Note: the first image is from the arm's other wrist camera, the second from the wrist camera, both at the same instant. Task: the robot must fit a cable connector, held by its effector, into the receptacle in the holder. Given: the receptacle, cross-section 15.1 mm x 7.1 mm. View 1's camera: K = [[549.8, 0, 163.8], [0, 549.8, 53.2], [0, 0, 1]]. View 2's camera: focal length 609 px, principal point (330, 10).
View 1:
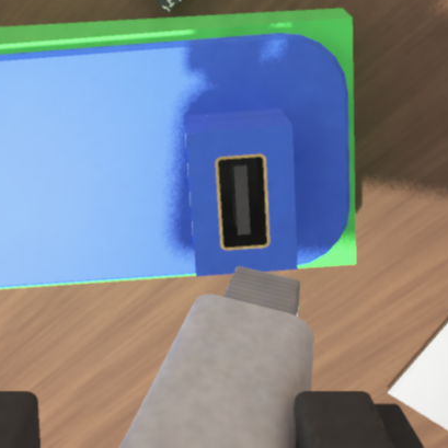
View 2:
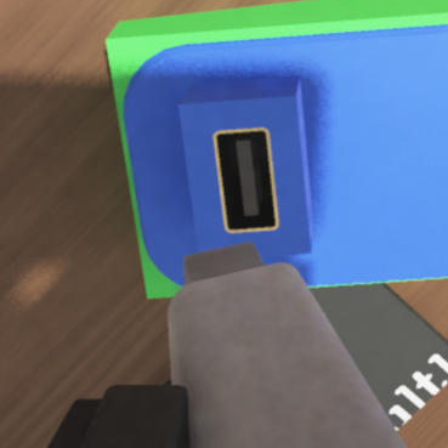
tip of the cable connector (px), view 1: (265, 331)
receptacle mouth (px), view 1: (242, 202)
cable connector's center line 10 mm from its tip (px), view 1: (242, 406)
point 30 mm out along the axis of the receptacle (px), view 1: (282, 332)
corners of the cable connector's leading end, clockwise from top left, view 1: (236, 264), (300, 278), (294, 396), (234, 378)
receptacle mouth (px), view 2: (246, 181)
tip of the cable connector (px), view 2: (221, 317)
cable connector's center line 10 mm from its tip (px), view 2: (247, 390)
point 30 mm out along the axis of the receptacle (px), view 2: (204, 332)
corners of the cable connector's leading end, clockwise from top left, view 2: (182, 254), (252, 239), (257, 376), (190, 396)
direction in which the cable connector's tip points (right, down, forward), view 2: [-0.37, -0.13, 0.92]
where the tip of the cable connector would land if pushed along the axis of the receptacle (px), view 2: (257, 176)
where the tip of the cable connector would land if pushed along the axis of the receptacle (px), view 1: (233, 207)

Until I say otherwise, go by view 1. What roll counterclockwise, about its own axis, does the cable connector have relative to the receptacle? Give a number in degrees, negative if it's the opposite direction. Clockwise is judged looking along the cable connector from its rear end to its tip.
-4

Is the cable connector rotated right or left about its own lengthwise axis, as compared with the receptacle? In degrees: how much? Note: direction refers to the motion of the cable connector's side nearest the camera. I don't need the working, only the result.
right, 4°

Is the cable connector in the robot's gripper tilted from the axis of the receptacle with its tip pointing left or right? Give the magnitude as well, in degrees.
right, 22°

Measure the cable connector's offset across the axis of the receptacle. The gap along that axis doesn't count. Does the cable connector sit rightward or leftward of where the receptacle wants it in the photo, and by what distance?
Leftward, 1.6 mm

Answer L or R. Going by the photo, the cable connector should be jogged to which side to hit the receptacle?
R

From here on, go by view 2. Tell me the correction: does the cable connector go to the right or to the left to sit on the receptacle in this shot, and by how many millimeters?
To the left, 1.3 millimeters

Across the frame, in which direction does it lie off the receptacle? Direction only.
right
